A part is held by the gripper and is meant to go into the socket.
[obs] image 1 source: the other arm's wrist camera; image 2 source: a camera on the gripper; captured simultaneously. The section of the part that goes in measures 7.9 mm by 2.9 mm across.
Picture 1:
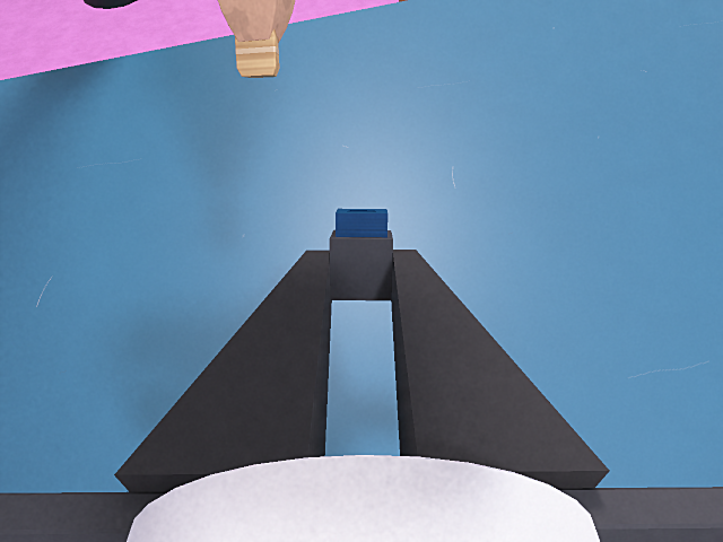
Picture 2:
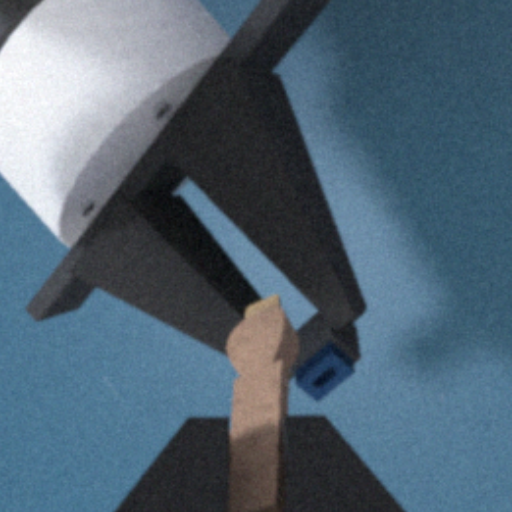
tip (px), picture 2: [265, 304]
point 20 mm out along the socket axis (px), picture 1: [362, 134]
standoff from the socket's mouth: 2.86 cm
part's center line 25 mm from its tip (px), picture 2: [262, 370]

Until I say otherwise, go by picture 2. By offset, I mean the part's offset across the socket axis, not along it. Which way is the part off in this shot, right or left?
It's off to the left.
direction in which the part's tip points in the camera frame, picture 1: [-0.01, 0.96, 0.28]
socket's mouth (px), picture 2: [324, 378]
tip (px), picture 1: [260, 76]
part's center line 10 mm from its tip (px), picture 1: [257, 12]

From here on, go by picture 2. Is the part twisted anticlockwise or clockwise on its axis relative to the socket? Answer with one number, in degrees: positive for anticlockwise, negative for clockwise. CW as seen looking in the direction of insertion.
-20

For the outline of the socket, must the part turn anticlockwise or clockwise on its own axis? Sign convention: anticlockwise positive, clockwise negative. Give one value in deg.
20
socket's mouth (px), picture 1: [361, 211]

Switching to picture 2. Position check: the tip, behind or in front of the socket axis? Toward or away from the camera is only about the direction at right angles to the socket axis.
in front

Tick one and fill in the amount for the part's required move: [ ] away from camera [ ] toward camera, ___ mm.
Away from camera, 38.5 mm
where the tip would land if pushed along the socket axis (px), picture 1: [269, 236]
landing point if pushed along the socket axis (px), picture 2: [268, 245]

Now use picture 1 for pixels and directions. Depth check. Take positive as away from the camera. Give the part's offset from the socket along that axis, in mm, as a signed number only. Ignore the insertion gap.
-35.0

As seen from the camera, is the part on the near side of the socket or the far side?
near
